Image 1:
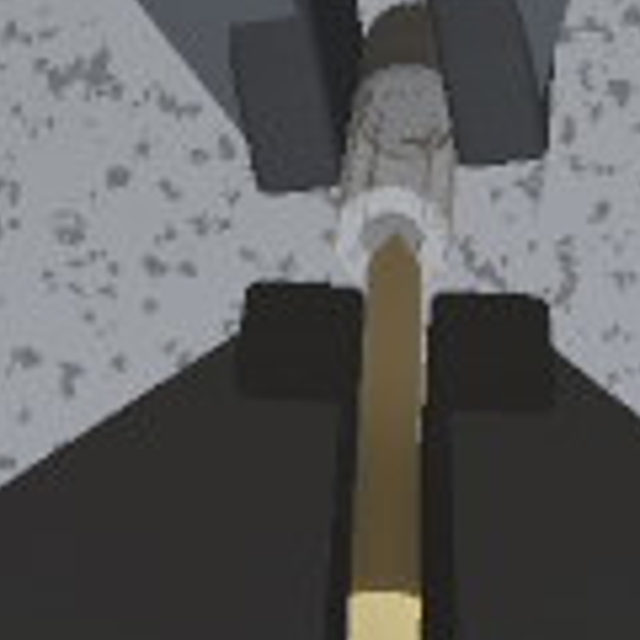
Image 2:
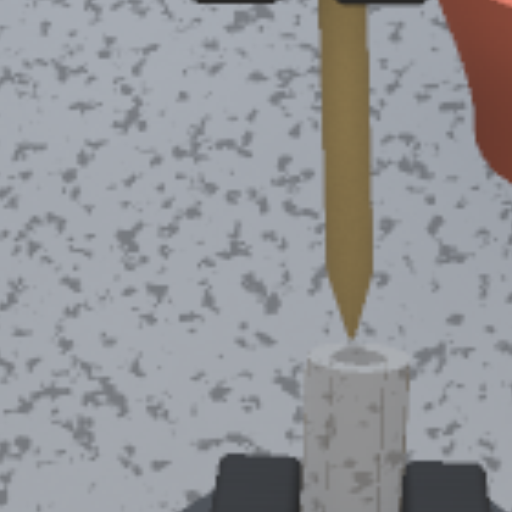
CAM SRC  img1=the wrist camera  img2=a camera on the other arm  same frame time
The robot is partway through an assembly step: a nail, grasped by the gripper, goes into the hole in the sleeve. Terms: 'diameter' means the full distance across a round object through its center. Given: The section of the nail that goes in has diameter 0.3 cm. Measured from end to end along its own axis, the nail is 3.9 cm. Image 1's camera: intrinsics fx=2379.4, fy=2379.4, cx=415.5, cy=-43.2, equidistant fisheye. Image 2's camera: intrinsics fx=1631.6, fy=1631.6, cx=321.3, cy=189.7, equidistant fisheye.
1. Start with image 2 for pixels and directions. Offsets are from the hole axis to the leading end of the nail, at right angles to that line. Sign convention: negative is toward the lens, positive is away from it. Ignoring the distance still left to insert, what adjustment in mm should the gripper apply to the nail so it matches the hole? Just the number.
1.2
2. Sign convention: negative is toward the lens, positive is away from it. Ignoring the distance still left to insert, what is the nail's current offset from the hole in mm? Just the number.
-1.2
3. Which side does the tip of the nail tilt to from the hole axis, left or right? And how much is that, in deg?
Right, 4 degrees
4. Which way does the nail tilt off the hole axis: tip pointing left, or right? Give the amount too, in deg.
Right, 4 degrees
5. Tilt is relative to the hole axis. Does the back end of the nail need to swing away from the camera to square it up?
Yes
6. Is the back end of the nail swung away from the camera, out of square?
No
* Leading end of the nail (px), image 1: (394, 234)
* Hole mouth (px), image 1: (391, 238)
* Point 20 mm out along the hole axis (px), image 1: (364, 451)
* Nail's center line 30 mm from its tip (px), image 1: (385, 534)
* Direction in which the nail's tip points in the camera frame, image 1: [0.01, -0.34, 0.94]
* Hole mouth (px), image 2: (358, 357)
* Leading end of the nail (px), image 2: (351, 338)
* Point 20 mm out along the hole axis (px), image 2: (373, 48)
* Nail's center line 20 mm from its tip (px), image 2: (343, 27)
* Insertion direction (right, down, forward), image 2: [-0.04, 0.98, 0.18]
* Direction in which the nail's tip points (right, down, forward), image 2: [0.03, 0.96, 0.26]
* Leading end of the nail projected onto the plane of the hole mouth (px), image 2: (350, 361)
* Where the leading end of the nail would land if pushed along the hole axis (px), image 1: (396, 219)
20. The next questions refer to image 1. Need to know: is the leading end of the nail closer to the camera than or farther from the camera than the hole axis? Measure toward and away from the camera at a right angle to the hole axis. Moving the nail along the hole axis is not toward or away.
Closer
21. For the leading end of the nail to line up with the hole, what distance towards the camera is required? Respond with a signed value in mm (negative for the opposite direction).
-1.3
